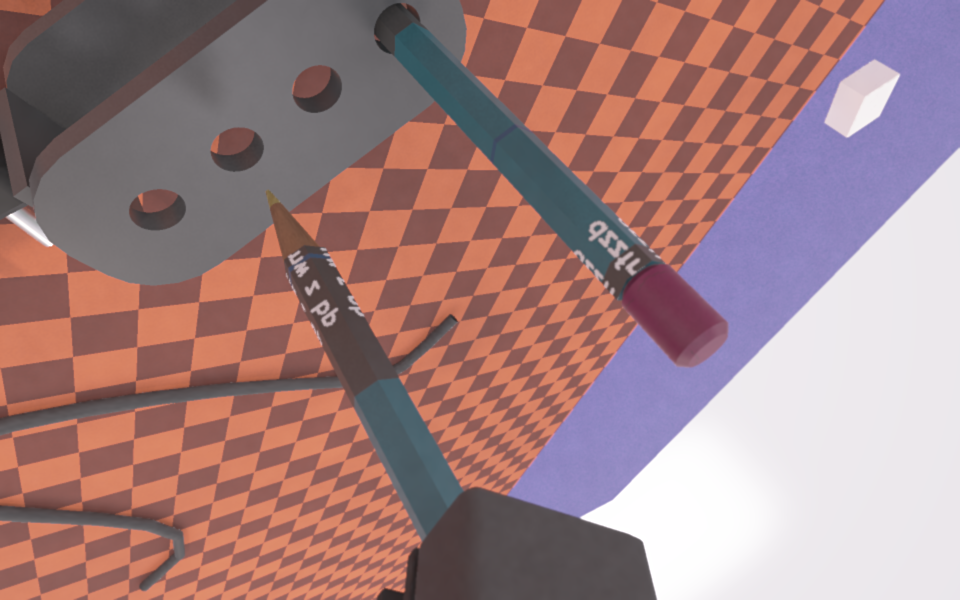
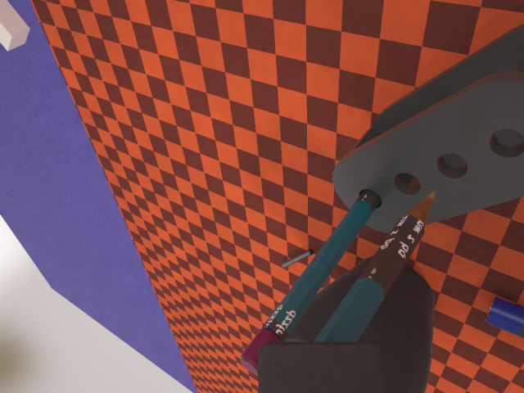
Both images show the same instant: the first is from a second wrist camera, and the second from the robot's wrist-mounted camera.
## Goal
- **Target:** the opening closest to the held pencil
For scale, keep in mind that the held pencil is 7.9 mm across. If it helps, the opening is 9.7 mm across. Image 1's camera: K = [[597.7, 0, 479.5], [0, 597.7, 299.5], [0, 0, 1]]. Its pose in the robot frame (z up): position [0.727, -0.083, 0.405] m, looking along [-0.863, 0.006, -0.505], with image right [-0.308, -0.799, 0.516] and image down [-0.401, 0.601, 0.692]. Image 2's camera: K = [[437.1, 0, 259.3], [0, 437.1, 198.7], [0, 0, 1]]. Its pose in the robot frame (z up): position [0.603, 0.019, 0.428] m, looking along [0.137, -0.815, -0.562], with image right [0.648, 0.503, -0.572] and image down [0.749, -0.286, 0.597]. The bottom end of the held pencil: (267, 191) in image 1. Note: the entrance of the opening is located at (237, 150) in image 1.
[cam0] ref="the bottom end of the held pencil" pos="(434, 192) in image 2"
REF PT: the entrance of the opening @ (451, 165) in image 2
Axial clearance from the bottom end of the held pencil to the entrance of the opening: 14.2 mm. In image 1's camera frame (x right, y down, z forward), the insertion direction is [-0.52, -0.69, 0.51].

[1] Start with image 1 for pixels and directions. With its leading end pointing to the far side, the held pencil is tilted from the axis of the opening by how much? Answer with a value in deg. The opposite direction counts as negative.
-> -3

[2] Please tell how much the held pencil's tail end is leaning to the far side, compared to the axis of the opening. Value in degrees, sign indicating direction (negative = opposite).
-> 3

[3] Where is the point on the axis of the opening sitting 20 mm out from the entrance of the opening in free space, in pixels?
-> (274, 215)

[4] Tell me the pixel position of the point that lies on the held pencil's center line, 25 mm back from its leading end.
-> (323, 294)

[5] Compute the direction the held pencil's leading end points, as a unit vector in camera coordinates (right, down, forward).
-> [-0.51, -0.73, 0.46]

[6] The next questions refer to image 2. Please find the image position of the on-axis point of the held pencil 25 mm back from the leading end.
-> (402, 241)

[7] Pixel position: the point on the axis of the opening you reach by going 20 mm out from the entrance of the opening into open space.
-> (430, 202)

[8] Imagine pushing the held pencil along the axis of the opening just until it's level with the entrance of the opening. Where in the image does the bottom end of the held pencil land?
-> (449, 167)

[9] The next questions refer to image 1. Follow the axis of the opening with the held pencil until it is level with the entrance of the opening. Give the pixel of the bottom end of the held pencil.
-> (242, 146)

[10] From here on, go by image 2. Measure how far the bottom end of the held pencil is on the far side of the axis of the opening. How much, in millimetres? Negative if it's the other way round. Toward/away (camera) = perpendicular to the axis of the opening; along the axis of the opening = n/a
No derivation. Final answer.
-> 1
